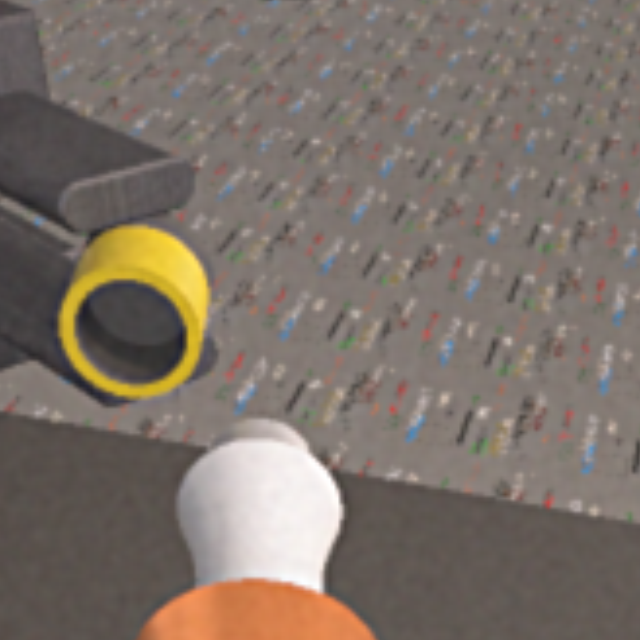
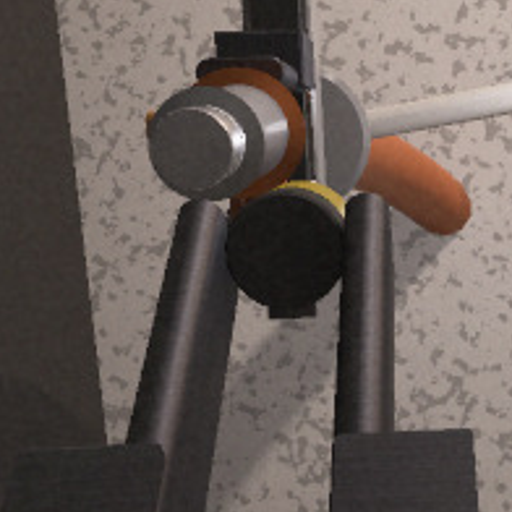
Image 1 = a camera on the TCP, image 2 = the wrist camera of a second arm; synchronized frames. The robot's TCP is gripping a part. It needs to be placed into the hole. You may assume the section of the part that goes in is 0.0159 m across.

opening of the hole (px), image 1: (131, 333)
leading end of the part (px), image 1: (260, 463)
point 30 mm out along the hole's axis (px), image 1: (105, 430)
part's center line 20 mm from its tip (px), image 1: (259, 534)
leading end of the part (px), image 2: (191, 149)
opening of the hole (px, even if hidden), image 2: (303, 233)
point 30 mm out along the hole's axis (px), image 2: (320, 216)
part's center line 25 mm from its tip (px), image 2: (216, 141)
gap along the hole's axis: 2.3 mm
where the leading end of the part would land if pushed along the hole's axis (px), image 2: (188, 150)
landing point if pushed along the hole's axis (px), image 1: (260, 456)
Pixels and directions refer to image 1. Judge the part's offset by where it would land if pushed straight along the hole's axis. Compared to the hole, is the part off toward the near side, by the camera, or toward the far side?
Toward the far side, 15.0 mm.
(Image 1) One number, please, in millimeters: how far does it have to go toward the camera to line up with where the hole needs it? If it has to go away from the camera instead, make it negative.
+15.0 mm
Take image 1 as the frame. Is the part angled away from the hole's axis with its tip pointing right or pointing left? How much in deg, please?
2.3 degrees left
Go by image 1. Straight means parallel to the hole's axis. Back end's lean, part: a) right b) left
a
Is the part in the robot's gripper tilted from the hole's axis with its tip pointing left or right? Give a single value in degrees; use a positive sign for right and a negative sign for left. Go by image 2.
1.3
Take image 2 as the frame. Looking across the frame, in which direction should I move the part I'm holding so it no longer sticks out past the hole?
To the right.
